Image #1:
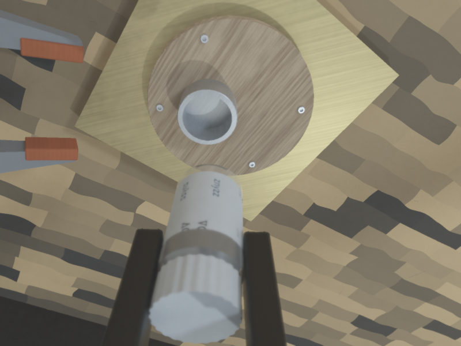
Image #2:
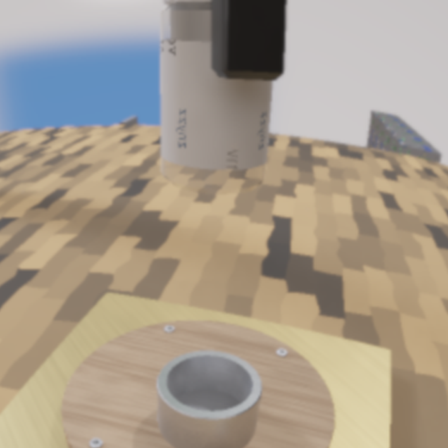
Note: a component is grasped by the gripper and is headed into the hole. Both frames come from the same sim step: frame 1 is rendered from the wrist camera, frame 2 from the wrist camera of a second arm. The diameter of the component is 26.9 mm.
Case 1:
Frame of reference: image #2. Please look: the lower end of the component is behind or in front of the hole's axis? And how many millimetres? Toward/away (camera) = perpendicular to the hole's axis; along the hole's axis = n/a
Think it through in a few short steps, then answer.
Image #2: leading end at (212, 180), hole at (209, 381)
Image #1: leading end at (209, 187), hole at (207, 118)
Let g be the gap along the axis, d the offset away from image #2's camera, and s the offset to the right in image #2
s ≈ -1.5 mm
In image #2 it looks 53.2 mm out along the axis: 0.77 g + 0.64 d = 53.2
In image #1 it looks 3.9 mm across the axis (right is positive): 0.97 d - 0.24 s = 3.9
Solving: g = 66.1 mm, d = 3.6 mm
So: Behind, 3.6 mm
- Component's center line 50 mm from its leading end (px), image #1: (198, 291)
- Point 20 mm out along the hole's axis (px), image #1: (205, 135)
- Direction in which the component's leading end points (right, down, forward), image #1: [0.02, -0.58, 0.82]
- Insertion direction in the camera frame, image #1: [-0.02, -0.57, 0.82]
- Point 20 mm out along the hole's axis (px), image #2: (212, 331)
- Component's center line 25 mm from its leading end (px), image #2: (216, 88)
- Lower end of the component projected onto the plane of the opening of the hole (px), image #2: (205, 374)
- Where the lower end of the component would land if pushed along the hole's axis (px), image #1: (214, 118)
